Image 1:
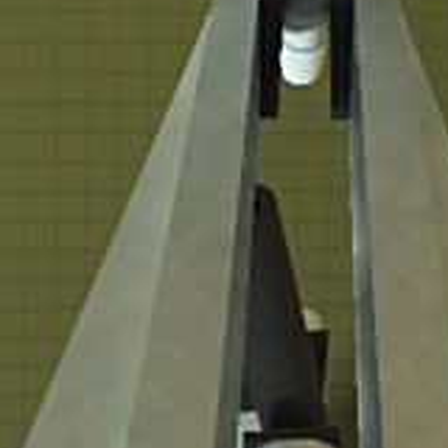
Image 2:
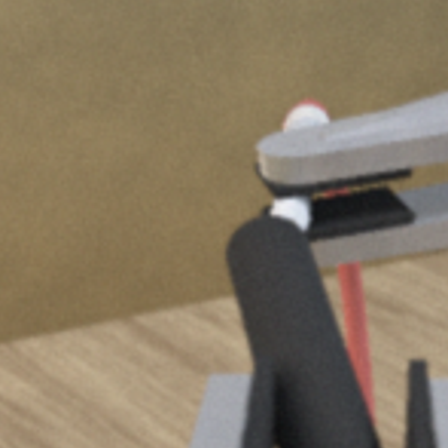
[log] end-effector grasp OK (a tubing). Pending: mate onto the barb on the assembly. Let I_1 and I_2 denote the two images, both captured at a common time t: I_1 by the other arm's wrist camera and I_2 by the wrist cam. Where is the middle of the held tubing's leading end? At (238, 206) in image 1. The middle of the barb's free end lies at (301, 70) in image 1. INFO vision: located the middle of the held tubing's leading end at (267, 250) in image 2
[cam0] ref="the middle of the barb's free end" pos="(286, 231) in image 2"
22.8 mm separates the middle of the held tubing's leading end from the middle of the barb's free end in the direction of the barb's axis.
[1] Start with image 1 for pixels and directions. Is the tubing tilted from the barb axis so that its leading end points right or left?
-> Left
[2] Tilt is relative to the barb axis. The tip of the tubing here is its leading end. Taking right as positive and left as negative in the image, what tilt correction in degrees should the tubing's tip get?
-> 12°
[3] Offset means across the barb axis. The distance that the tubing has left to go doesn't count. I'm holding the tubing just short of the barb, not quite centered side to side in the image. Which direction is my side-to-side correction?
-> Rightward.
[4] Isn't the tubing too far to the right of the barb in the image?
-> No
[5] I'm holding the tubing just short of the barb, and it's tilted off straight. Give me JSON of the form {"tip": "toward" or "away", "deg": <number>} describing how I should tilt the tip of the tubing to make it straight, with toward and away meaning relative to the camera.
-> {"tip": "toward", "deg": 13}
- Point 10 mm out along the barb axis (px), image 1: (296, 134)
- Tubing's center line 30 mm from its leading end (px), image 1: (285, 388)
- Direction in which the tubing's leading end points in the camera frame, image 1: [-0.17, -0.83, -0.53]
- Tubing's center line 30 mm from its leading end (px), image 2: (324, 434)
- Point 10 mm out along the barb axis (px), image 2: (280, 261)
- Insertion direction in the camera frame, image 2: [0.04, -0.44, 0.89]
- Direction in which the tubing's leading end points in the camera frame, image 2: [-0.19, -0.60, 0.78]
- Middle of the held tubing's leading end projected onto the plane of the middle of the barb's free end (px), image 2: (282, 182)
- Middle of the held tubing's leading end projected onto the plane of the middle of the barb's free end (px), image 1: (240, 68)
